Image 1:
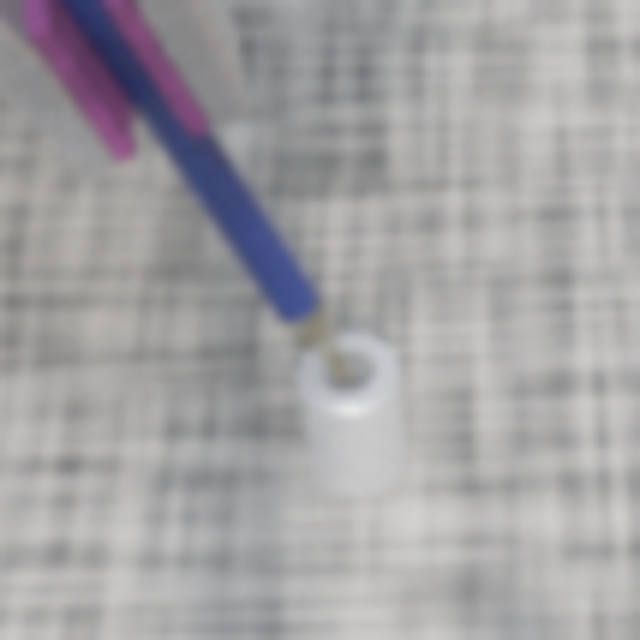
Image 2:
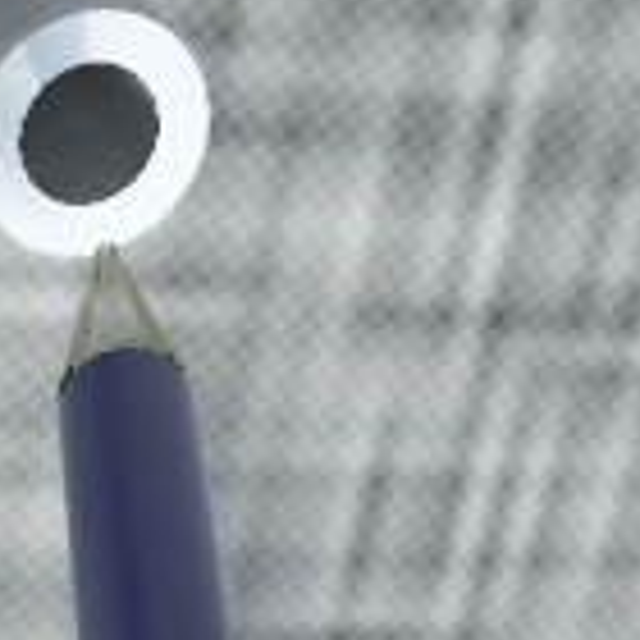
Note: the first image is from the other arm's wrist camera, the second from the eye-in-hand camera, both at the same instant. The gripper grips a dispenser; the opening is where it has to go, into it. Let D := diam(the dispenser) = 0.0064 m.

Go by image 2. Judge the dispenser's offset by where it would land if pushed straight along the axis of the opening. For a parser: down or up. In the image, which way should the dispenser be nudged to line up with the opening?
up
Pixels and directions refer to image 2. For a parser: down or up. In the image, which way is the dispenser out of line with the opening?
down
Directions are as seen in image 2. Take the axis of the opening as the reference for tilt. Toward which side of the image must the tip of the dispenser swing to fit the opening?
Left
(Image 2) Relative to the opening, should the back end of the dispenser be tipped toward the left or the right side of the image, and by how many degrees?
Toward the right side, 17.6 degrees
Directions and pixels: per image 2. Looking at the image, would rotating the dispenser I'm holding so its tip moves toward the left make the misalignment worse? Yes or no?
No
